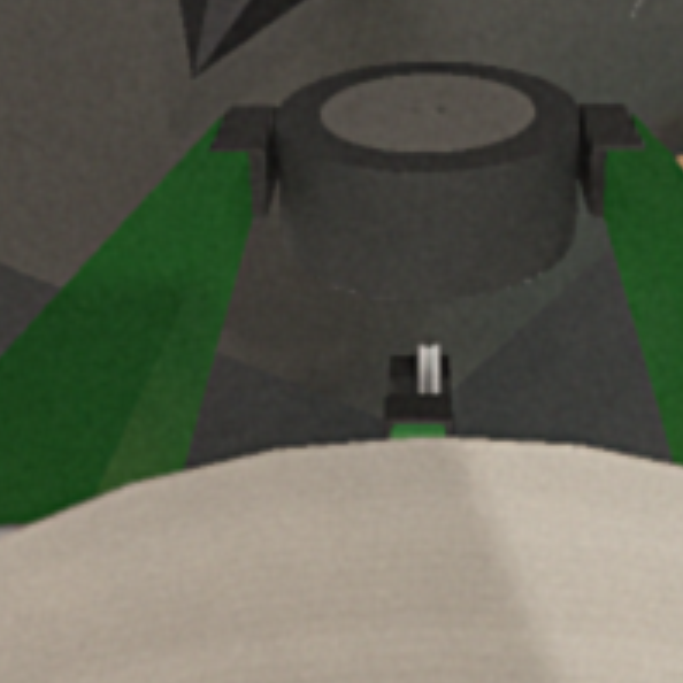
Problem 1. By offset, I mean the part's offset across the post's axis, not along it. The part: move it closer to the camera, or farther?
Farther
